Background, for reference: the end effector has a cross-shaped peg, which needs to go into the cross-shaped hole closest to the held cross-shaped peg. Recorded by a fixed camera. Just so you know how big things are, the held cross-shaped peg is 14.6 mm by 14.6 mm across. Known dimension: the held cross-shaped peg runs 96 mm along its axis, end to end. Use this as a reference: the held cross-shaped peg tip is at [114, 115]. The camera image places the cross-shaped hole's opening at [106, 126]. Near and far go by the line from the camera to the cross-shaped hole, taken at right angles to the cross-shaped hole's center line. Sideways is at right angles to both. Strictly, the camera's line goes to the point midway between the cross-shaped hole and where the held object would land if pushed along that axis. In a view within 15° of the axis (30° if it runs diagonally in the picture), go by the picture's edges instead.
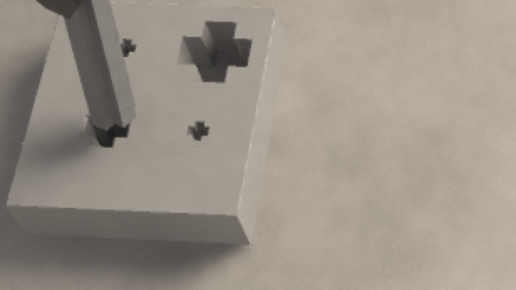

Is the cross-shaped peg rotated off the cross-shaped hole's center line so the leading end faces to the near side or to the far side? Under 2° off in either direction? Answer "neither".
Near side
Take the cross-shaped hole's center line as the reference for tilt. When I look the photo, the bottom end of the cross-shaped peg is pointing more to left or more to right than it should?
left
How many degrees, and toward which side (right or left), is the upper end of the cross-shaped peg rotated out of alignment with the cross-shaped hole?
11° to the right
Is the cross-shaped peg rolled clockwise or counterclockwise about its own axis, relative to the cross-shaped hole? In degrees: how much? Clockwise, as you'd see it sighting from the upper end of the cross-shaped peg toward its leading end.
Clockwise, 26°
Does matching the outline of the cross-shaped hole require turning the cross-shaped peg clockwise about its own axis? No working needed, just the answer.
No
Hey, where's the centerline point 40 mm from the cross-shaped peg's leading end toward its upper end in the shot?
[90, 24]
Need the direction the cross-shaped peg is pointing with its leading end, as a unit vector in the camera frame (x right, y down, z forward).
[0.00, 0.78, 0.62]
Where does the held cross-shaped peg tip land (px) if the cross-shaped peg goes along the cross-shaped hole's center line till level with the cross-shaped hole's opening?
[119, 125]
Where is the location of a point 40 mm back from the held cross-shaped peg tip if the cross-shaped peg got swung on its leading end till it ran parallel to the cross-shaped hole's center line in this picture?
[80, 55]
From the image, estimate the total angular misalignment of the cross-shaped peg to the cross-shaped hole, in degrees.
20°
